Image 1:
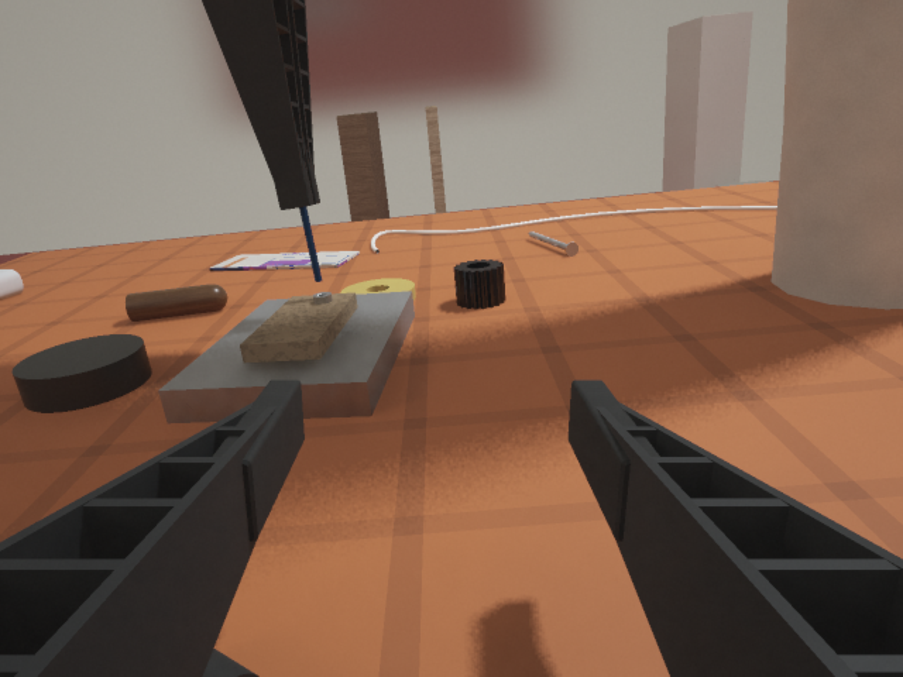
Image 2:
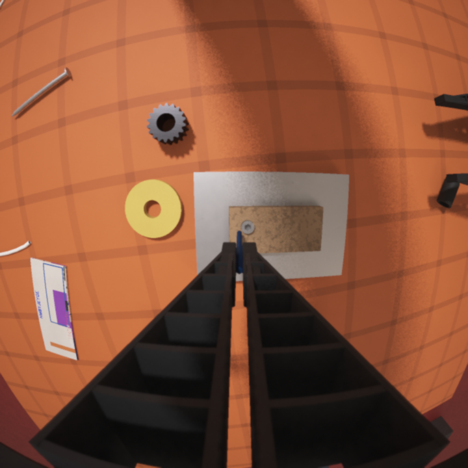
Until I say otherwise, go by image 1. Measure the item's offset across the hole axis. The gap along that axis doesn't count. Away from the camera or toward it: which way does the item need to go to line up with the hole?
toward
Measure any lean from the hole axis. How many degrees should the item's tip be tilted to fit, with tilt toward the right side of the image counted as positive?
-3°
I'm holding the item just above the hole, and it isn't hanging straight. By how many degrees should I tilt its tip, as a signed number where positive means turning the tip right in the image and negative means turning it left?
-3°
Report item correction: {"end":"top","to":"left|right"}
{"end":"top","to":"right"}
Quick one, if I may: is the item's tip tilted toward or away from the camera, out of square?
Toward
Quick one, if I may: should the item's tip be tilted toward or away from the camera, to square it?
Away
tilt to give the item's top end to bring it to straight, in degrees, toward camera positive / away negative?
+5°
